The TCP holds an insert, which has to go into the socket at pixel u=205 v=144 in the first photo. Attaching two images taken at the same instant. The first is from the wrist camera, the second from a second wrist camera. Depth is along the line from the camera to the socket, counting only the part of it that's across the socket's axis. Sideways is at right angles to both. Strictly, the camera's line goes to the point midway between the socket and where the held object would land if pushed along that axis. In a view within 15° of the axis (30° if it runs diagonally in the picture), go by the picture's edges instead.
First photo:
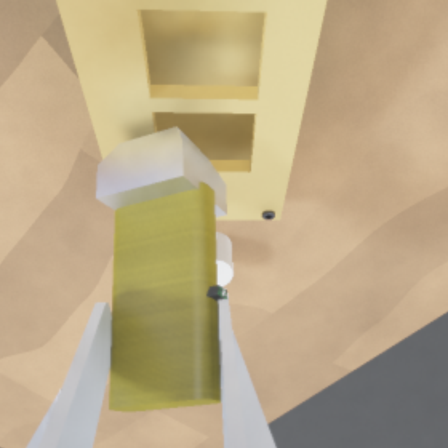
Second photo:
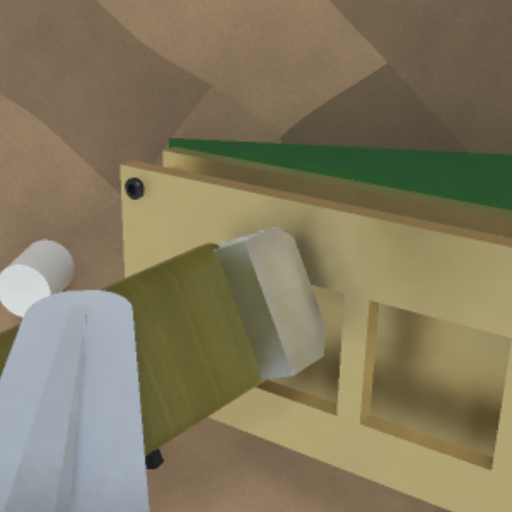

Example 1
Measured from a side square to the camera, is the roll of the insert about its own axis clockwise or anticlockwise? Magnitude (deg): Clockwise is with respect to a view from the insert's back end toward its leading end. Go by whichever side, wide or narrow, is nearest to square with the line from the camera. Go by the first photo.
31° anticlockwise
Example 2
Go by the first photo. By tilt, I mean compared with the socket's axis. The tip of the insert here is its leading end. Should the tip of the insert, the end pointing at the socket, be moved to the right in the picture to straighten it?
Yes
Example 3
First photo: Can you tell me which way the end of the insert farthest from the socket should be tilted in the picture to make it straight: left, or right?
Left
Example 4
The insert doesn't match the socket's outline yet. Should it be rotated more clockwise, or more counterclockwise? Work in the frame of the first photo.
It should be rotated more clockwise.
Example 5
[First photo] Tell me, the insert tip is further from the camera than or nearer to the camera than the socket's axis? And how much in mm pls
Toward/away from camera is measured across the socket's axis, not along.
2 mm further
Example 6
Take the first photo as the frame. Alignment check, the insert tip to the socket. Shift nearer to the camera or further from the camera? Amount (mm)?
2 mm nearer
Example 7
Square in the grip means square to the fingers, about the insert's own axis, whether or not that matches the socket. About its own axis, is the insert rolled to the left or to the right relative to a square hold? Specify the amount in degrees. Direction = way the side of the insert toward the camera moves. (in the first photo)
26° left
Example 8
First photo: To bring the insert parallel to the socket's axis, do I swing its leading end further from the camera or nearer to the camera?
further
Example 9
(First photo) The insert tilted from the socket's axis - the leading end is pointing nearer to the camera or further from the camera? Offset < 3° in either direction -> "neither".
nearer
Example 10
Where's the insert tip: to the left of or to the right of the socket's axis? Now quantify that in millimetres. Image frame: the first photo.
14 mm left
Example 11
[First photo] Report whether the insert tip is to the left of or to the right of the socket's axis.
left
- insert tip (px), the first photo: (164, 151)
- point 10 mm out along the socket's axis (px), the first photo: (204, 169)
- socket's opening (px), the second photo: (282, 338)
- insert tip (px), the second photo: (276, 289)
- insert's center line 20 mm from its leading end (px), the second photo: (223, 317)
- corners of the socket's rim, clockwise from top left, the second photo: (228, 262), (344, 293), (336, 416), (227, 377)
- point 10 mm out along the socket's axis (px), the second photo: (260, 353)
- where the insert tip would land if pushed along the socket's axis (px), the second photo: (281, 286)
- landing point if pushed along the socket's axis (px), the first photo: (164, 145)
